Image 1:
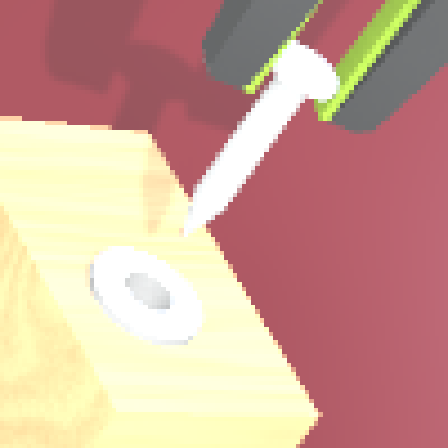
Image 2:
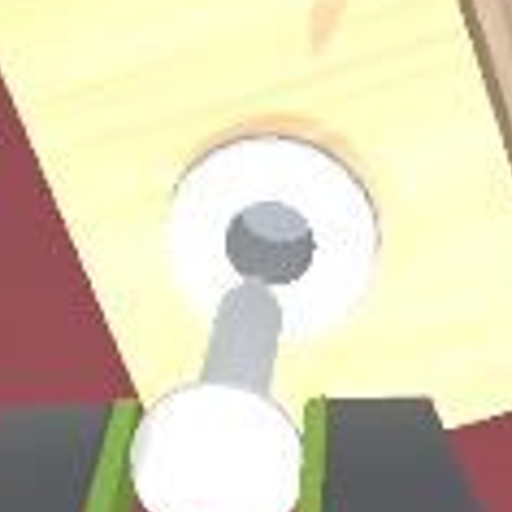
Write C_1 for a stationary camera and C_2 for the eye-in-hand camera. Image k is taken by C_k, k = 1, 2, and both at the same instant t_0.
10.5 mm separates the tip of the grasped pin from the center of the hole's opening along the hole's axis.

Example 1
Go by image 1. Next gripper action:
It's lined up and straight, so slide it straight in.
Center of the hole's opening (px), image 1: (149, 291)
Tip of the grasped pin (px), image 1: (182, 236)
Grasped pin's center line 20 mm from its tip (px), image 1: (253, 138)
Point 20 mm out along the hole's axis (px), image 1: (217, 194)
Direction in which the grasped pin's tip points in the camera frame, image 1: [-0.55, 0.75, 0.37]
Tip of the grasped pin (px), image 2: (257, 278)
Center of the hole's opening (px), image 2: (270, 244)
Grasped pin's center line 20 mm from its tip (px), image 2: (236, 378)
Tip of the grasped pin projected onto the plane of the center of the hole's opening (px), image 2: (267, 234)
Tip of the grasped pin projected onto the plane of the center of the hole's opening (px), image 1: (147, 287)
